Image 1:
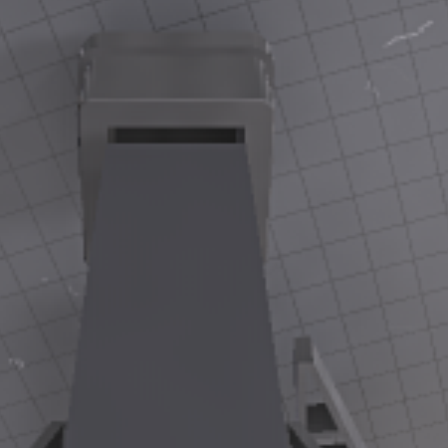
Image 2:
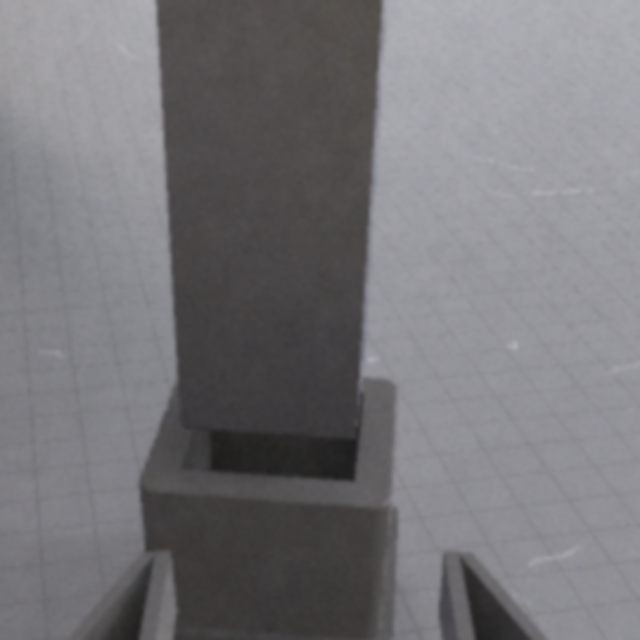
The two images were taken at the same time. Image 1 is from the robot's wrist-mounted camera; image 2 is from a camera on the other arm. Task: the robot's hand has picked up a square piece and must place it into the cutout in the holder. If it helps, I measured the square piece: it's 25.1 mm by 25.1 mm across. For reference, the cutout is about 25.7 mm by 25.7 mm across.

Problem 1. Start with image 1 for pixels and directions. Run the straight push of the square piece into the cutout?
Yes. It's lined up and straight, so guide it straight in.
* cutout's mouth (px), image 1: (175, 187)
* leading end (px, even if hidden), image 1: (175, 202)
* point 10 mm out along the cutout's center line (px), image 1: (175, 211)
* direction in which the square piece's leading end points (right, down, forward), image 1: [0.00, -0.63, 0.78]
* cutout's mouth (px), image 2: (277, 429)
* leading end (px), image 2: (277, 393)
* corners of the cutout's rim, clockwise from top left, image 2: (208, 382), (364, 392), (355, 482), (180, 469)
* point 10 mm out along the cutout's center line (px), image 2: (277, 371)
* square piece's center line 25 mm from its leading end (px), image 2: (278, 232)
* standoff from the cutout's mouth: 0.6 cm
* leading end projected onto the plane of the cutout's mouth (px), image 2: (277, 429)
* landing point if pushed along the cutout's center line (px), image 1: (175, 187)
